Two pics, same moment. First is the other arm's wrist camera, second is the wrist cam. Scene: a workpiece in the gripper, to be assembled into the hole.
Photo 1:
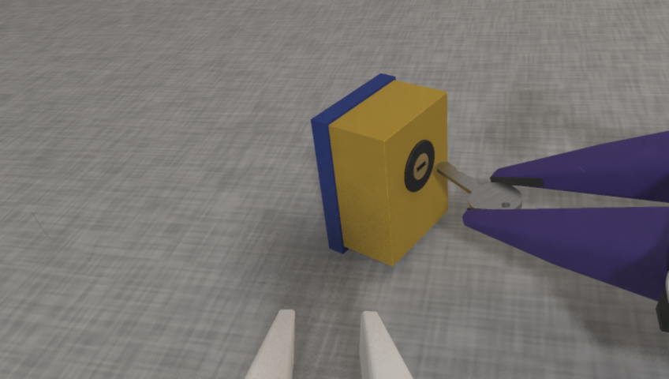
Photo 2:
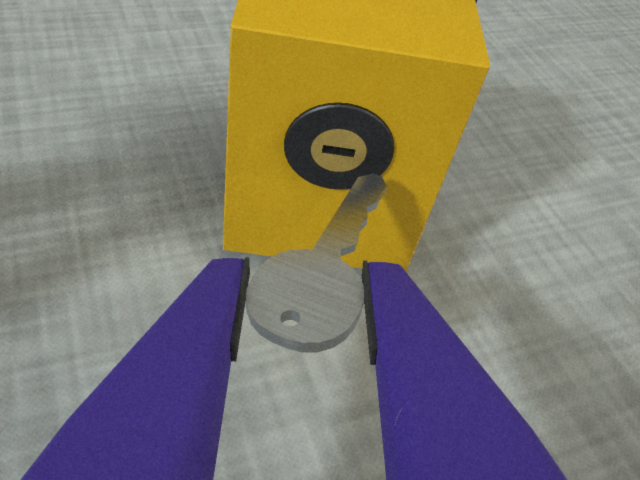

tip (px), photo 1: [439, 164]
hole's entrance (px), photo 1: [421, 166]
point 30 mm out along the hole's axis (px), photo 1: [473, 182]
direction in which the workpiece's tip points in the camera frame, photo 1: [-0.50, -0.44, 0.75]
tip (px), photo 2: [377, 178]
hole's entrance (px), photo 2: [338, 151]
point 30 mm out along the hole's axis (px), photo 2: [333, 239]
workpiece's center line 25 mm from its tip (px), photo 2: [338, 242]
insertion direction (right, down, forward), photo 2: [0.06, -0.74, 0.67]
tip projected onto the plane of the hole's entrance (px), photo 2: [376, 166]
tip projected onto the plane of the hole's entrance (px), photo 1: [431, 162]
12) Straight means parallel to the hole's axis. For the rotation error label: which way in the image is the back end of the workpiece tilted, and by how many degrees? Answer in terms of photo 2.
Left, 21°
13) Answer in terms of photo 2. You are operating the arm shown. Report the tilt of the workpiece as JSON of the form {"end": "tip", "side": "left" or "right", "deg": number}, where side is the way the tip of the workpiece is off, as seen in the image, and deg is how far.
{"end": "tip", "side": "right", "deg": 21}
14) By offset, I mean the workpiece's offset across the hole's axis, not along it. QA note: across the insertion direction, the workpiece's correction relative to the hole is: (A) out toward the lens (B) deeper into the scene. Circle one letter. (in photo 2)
A
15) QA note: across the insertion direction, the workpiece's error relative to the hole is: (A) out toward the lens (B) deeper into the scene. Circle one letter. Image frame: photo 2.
B
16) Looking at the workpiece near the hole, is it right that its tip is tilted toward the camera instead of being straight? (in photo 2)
No
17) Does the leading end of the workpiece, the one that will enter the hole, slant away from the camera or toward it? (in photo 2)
away
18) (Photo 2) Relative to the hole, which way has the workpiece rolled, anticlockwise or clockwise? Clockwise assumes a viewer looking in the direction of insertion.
anticlockwise
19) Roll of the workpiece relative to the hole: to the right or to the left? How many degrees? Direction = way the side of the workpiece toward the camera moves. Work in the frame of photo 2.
6° left
